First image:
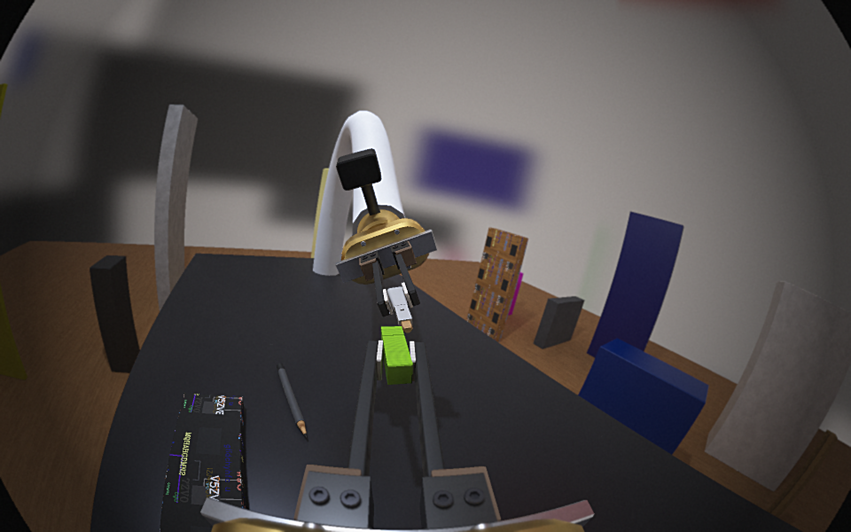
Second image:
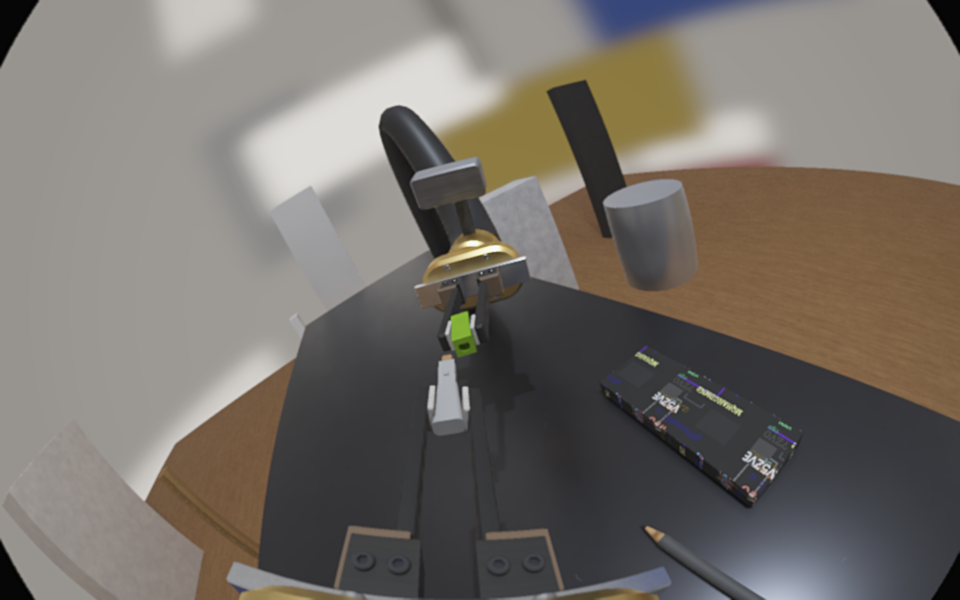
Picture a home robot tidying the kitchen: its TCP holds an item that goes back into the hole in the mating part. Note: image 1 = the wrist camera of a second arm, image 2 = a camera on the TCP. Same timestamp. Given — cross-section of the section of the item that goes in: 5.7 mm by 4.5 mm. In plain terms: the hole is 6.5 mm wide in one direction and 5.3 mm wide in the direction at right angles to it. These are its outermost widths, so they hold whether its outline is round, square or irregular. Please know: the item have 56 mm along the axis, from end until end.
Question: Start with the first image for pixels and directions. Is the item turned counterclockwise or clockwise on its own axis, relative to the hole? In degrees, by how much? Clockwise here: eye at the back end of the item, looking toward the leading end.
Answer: clockwise, 8 deg

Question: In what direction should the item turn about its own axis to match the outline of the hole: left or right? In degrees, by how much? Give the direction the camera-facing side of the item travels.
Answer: right, 8 deg

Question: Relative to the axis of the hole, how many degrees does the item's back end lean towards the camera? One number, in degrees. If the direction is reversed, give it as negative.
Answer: 0

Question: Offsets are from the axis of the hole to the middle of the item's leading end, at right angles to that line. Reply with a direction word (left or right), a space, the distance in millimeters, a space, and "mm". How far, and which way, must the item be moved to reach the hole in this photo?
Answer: left 10 mm

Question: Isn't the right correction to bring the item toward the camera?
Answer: Yes
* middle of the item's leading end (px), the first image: [407, 329]
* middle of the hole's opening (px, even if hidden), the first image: [391, 335]
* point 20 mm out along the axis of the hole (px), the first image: [387, 318]
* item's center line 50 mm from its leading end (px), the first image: [396, 295]
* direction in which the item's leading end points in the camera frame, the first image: [0.22, 0.30, -0.93]
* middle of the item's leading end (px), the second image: [447, 357]
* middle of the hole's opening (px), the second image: [464, 346]
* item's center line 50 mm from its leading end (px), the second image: [448, 417]
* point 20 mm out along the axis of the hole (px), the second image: [466, 365]
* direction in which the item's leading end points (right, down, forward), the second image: [-0.10, -0.35, 0.93]
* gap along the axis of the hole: 0.6 cm
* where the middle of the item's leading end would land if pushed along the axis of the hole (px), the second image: [447, 351]
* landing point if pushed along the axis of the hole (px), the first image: [409, 334]

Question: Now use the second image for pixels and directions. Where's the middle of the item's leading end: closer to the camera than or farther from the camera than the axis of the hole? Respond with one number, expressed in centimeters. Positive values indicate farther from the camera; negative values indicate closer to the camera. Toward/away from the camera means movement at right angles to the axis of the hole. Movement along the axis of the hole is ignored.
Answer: 0.3

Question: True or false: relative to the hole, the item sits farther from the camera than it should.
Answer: True
